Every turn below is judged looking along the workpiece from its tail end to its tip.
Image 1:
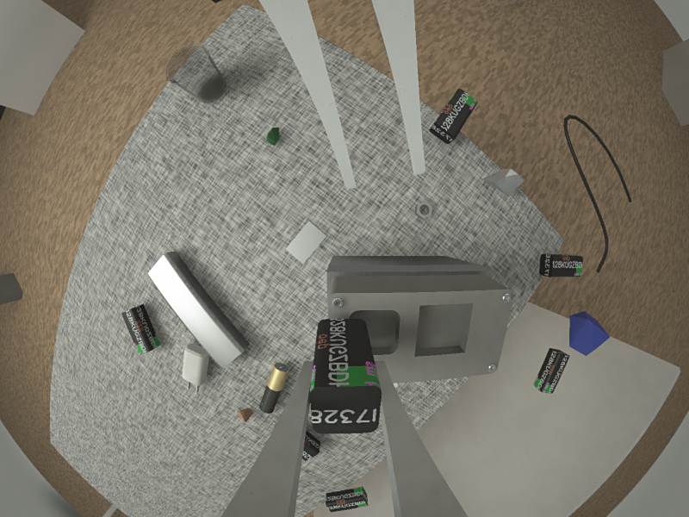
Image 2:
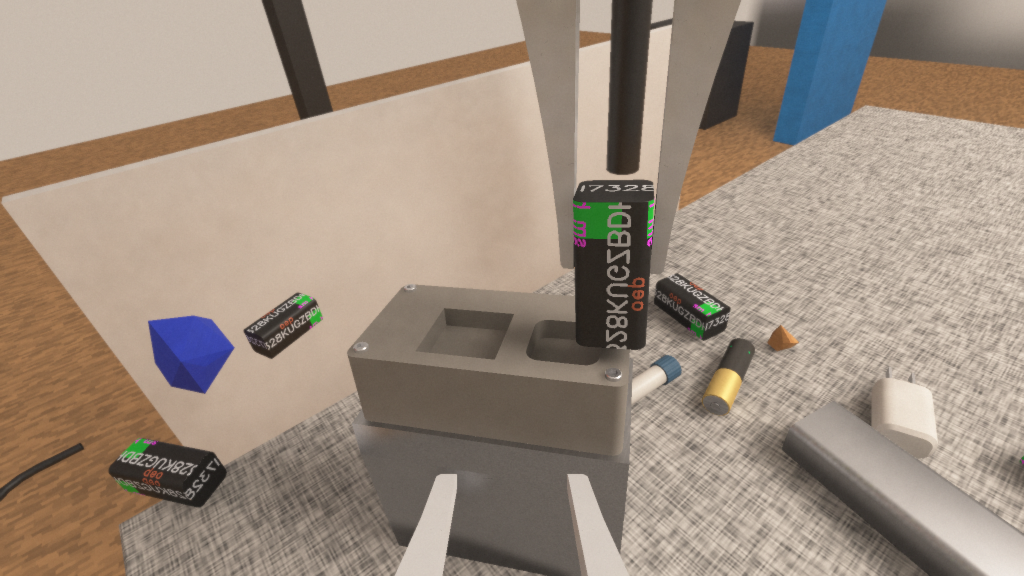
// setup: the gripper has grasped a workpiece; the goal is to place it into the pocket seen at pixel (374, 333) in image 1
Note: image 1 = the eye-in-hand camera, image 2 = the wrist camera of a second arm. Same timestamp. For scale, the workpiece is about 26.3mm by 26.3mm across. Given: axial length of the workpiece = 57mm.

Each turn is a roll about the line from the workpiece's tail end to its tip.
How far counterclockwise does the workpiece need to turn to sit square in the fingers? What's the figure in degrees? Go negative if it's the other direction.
0
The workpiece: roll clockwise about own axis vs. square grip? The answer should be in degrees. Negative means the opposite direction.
0
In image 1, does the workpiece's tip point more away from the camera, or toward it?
away
